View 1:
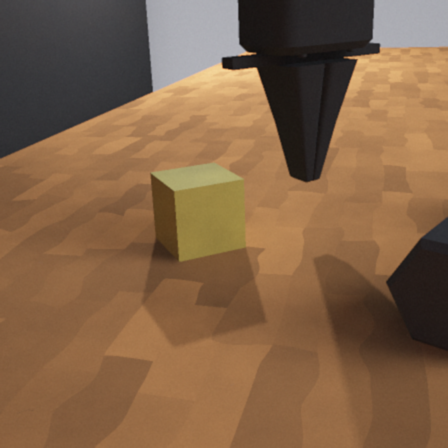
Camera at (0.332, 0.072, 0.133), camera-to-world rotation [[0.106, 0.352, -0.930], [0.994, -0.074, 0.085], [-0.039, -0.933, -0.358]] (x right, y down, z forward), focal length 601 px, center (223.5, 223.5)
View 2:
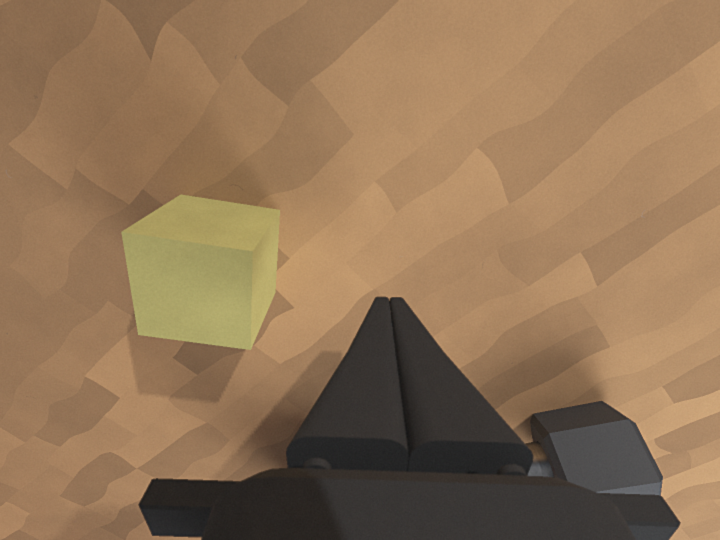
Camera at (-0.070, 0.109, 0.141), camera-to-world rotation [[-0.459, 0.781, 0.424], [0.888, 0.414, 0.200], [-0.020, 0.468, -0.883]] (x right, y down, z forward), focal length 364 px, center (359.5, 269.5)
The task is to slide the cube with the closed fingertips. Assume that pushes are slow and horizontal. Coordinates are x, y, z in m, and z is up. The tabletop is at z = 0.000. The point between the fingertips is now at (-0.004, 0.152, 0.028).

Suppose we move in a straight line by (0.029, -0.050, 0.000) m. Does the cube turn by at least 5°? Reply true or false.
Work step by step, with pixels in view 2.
The push goes from (387, 313) to (236, 319).
In view 2, it goes mostly left.
The center of mass is at (213, 268). Projected to the push's height, it's at (205, 278).
The push's line passes below the center of mass.
Pushing left, below the center of mass, turns it clockwise.
Answer: true

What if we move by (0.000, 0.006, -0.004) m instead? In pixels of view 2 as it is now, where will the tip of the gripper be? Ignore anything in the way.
(401, 314)

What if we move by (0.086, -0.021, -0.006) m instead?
(259, 420)

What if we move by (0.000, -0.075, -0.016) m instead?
(209, 210)

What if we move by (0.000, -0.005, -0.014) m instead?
(374, 288)

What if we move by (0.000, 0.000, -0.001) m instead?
(387, 313)

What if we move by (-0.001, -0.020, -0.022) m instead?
(343, 263)

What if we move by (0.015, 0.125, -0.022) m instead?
(584, 405)
